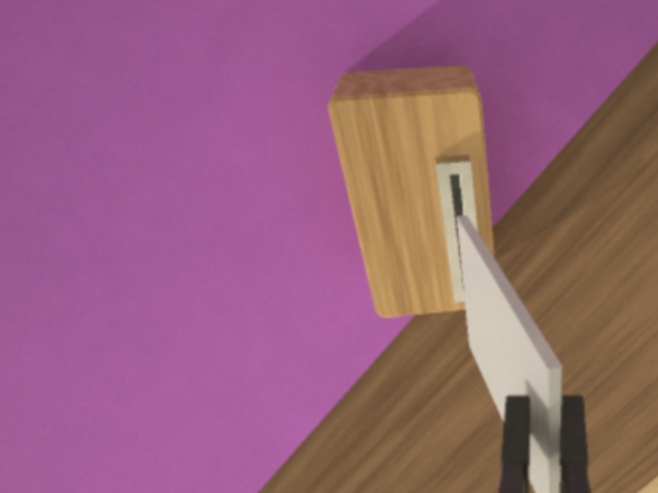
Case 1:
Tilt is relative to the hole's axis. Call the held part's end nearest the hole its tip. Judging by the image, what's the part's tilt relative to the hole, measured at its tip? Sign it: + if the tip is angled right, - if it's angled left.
-11°
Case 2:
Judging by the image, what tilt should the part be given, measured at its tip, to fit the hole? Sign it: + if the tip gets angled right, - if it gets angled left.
11°
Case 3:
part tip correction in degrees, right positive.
11
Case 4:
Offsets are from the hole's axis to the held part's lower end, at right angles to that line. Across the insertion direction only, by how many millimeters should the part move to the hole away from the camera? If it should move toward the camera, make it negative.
+2.7 mm
